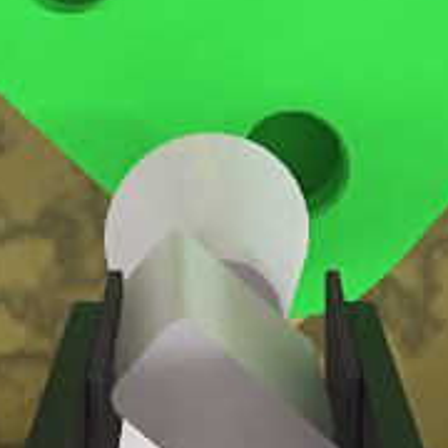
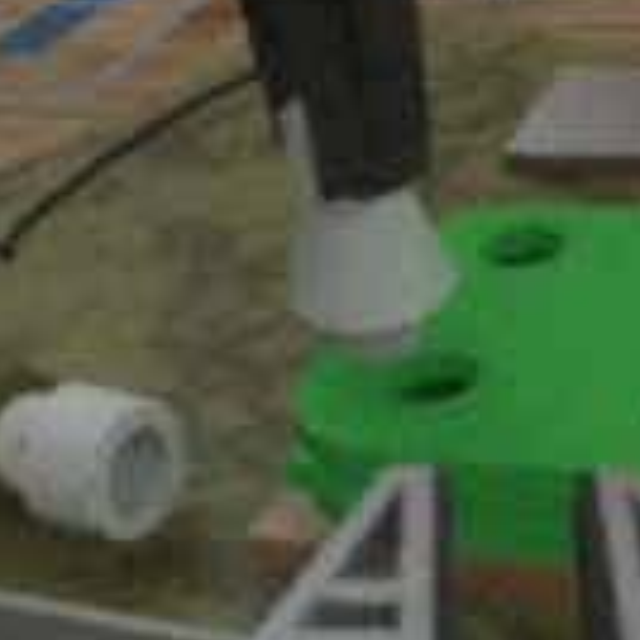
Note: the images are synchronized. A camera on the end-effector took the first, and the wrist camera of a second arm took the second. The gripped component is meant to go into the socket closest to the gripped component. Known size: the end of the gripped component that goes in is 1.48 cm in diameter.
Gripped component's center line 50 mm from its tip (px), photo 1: [228, 426]
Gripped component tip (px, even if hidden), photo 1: [203, 193]
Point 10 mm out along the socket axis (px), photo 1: [296, 196]
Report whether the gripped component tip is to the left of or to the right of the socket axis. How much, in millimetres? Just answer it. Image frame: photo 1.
Left, 14.2 mm
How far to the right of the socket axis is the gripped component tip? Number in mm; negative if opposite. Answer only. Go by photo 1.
-14.2
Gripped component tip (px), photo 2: [381, 342]
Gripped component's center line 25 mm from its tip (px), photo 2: [361, 222]
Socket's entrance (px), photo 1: [291, 166]
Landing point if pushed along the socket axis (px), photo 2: [381, 345]
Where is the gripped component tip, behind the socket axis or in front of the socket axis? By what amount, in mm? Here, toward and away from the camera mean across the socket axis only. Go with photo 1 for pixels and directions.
Behind, 3.2 mm
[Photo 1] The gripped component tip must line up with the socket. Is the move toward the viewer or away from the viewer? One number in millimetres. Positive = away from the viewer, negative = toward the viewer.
-3.2
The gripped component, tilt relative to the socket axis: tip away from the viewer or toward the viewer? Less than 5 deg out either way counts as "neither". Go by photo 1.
neither
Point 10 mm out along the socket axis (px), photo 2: [420, 324]
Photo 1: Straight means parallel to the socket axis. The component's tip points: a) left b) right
a
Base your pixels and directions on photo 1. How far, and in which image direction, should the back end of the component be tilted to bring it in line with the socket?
4° to the left
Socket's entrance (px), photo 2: [429, 374]
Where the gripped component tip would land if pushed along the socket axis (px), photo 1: [203, 191]
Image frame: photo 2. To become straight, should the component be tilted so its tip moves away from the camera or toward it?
It should be tilted so its tip moves toward the camera.
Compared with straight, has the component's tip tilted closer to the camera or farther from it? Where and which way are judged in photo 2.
Farther from the camera.
